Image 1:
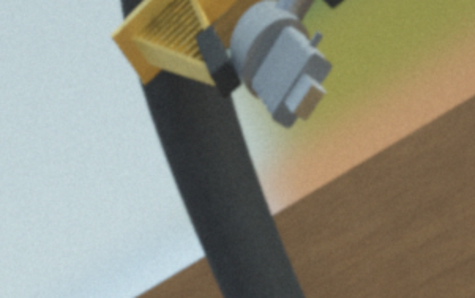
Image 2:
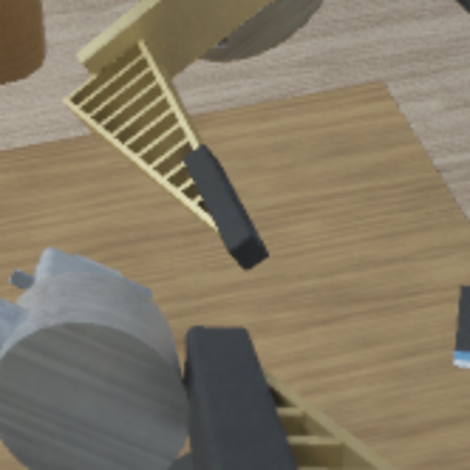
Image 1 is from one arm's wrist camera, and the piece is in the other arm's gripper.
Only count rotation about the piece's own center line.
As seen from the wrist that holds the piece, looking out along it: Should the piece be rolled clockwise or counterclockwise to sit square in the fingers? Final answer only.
counterclockwise
